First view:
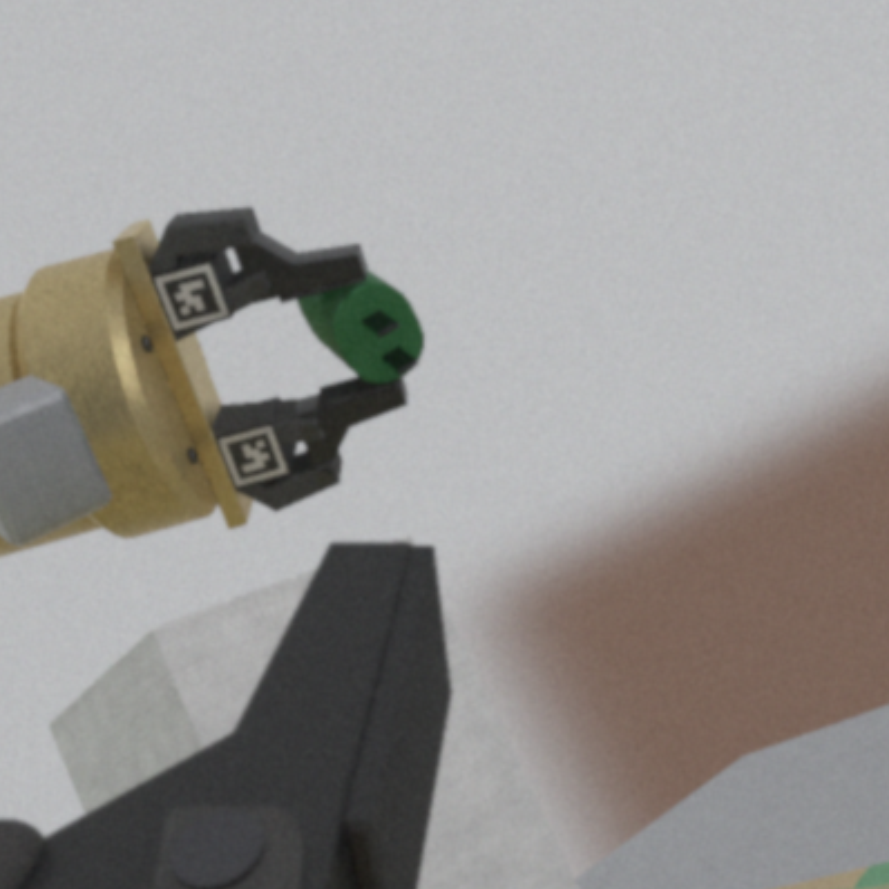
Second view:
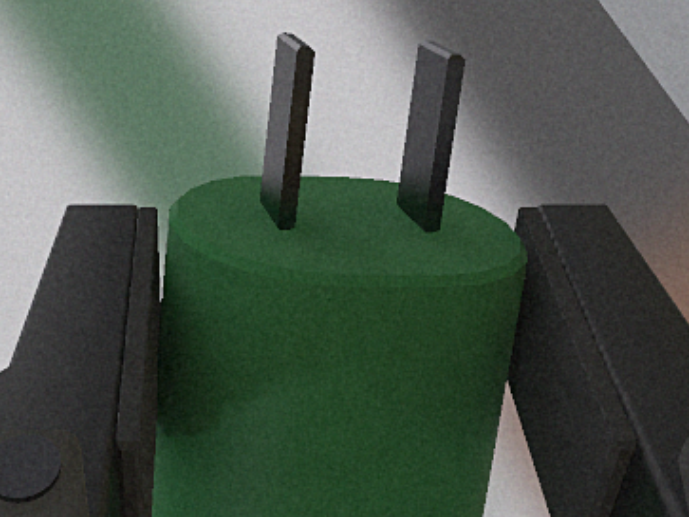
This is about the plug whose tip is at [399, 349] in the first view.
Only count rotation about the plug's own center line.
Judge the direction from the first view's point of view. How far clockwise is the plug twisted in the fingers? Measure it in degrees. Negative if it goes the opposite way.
-11
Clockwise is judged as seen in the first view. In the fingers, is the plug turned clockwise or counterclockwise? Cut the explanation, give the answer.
Counterclockwise
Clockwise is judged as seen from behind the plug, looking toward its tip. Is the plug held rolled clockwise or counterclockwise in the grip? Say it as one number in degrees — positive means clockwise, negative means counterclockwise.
+11
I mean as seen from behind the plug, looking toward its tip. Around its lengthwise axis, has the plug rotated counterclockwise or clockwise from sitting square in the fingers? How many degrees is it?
11° clockwise
